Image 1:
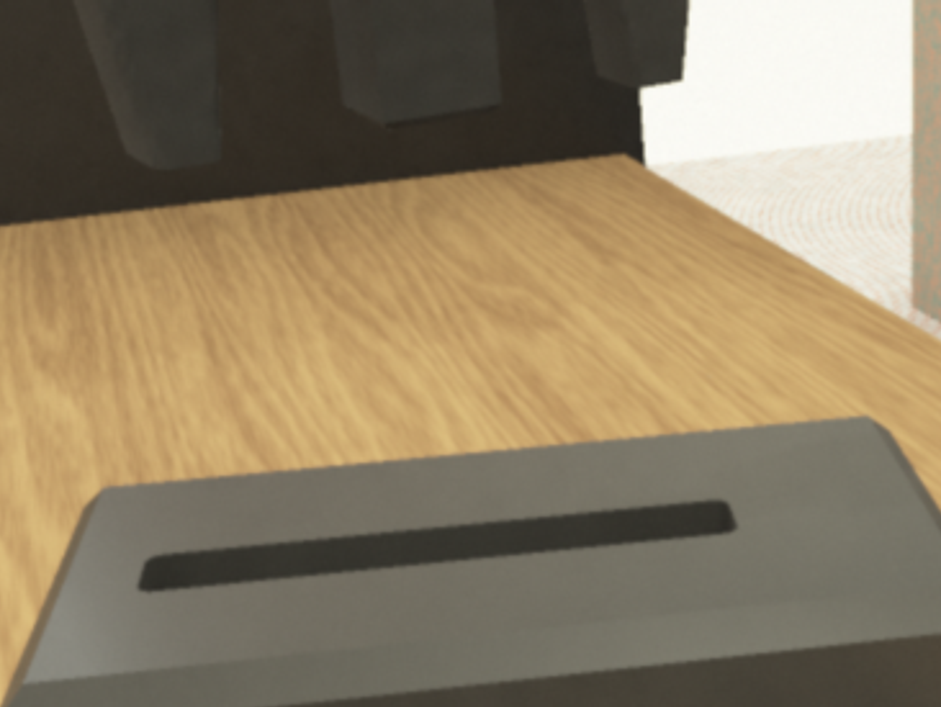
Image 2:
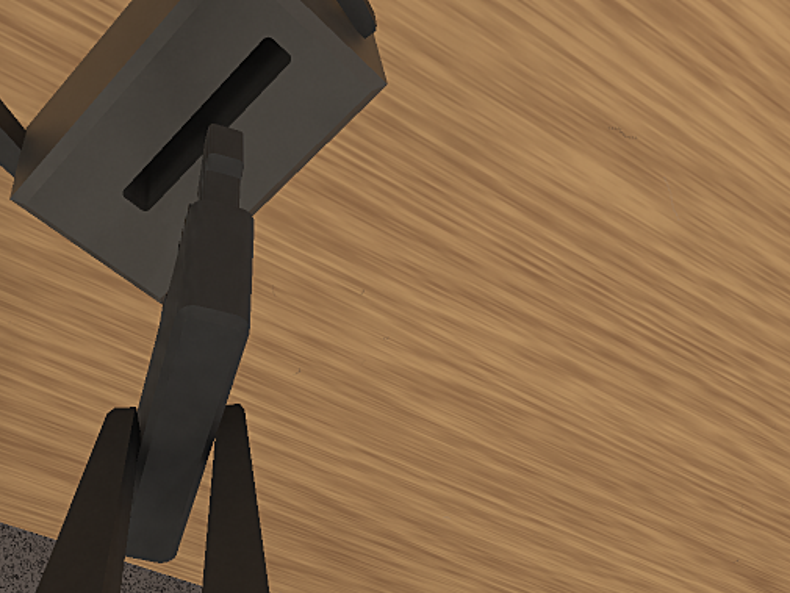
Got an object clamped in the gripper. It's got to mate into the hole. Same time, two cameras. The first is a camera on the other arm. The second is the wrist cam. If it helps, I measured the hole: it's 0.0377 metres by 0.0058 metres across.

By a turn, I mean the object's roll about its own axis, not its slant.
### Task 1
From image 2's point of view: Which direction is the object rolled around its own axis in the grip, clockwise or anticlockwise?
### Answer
clockwise
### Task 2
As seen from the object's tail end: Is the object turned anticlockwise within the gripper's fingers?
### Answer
no
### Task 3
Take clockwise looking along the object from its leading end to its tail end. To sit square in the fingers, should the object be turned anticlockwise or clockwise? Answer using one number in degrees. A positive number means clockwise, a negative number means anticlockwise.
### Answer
19
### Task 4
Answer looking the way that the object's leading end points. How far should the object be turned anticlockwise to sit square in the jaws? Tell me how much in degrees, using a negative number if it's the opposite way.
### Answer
19
